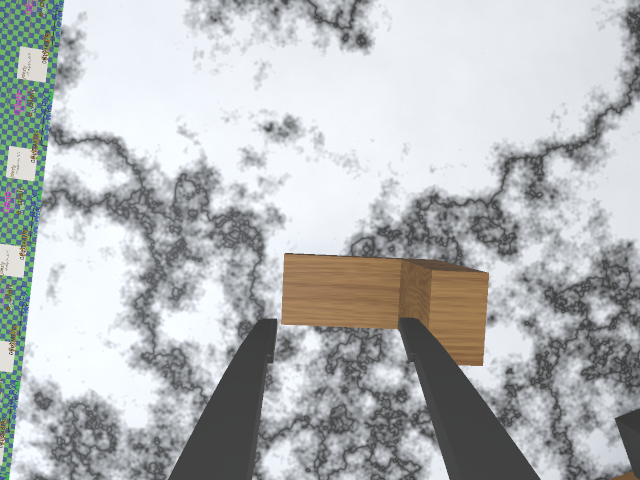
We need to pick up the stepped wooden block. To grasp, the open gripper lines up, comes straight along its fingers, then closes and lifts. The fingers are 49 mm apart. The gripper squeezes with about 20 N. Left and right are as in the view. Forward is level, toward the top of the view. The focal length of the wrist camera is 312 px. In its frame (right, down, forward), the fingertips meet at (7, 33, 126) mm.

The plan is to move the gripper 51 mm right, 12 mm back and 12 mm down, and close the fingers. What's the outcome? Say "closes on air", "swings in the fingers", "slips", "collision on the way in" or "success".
success
